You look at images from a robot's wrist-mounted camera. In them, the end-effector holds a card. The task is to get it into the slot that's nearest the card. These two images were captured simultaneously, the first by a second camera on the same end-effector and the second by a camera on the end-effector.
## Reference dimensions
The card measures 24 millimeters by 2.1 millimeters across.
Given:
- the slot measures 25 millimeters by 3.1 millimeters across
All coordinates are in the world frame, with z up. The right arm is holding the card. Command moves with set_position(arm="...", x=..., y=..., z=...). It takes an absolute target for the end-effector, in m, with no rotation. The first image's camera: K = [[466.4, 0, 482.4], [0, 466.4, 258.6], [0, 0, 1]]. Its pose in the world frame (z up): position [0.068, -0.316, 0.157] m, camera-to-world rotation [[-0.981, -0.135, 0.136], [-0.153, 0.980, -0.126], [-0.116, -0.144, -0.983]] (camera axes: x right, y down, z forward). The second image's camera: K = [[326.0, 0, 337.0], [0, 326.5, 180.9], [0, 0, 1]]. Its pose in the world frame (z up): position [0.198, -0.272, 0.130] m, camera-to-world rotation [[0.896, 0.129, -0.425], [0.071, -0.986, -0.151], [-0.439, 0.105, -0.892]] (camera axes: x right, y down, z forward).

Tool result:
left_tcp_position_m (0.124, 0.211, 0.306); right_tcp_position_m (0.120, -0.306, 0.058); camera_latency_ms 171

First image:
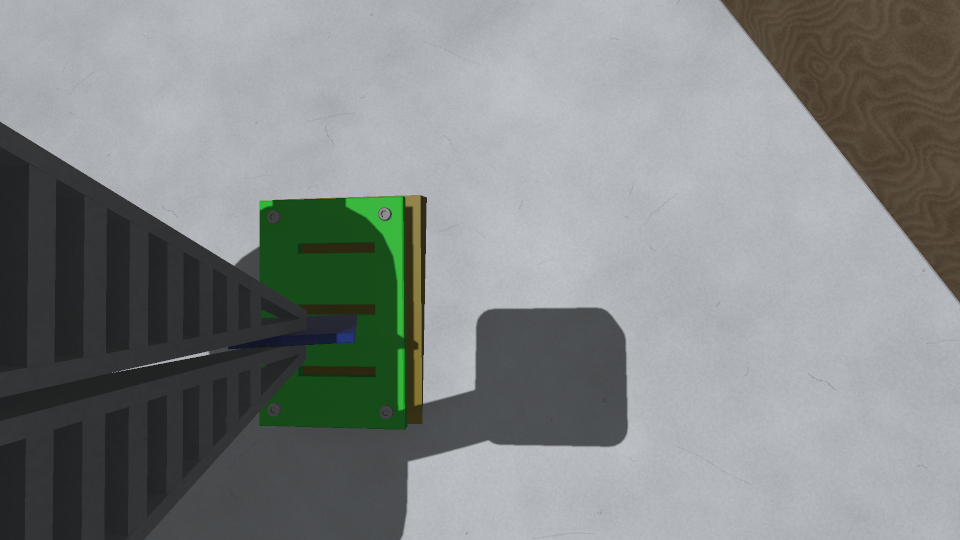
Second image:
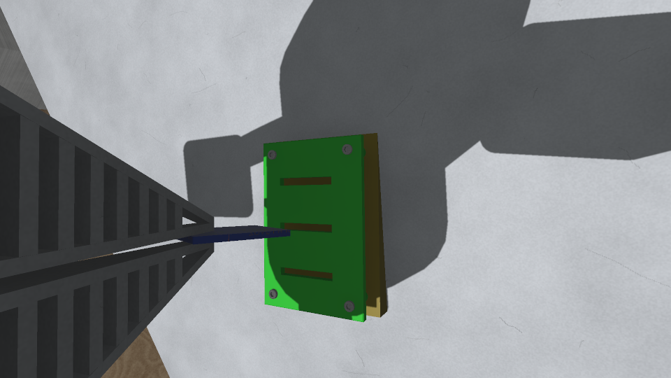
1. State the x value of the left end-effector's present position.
0.124
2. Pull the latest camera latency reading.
171 ms
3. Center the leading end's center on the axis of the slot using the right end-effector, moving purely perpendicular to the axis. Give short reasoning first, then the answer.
Now at (0.120, -0.306, 0.058)
Move by (0.002, -0.001, 0.000)
x: 0.120 + 0.002 = 0.122
y: -0.306 - 0.001 = -0.307
z: 0.058 + 0.000 = 0.058
Answer: set_position(arm="right", x=0.122, y=-0.307, z=0.058)
